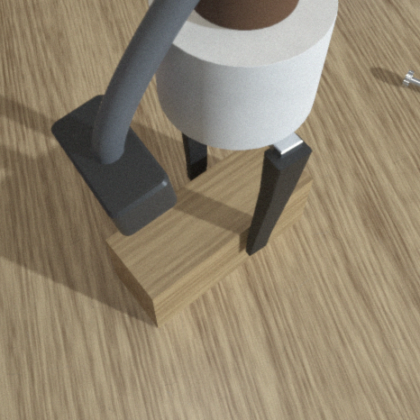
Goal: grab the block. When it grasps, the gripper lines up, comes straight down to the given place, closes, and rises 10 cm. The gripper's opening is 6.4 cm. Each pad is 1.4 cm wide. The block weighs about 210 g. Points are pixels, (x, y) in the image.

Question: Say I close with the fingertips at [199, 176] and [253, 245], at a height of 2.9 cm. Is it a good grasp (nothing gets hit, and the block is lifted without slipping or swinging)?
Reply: Yes.
